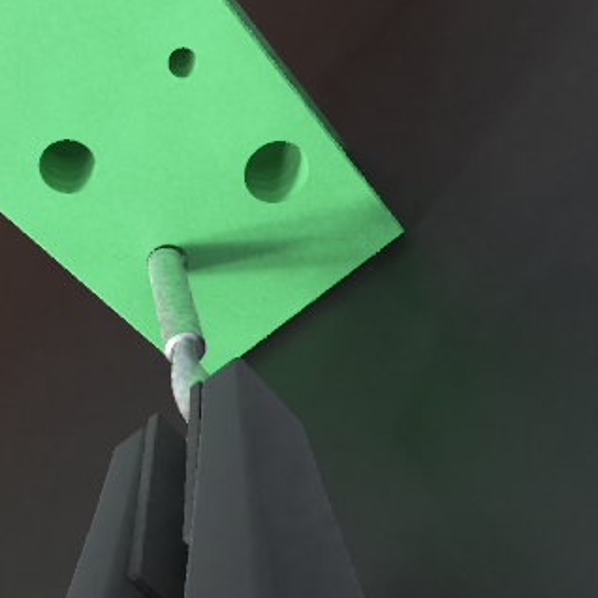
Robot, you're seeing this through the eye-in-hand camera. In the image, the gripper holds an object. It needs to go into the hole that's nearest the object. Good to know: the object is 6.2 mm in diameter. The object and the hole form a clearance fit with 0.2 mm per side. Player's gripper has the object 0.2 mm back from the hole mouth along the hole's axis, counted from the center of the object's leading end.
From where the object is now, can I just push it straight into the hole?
Yes. It's lined up and straight, so slide it straight in.

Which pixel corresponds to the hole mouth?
(167, 262)

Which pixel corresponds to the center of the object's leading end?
(164, 261)

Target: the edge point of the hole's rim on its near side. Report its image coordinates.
(163, 246)

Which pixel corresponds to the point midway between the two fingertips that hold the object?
(208, 433)

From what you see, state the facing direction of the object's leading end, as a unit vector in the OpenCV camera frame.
[-0.16, -0.57, 0.80]

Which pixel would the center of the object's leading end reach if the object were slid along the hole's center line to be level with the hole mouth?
(164, 261)

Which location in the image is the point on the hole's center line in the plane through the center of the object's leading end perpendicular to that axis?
(167, 262)

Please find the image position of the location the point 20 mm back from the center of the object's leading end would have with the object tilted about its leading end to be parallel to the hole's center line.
(179, 324)

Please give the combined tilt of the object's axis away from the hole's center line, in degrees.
0
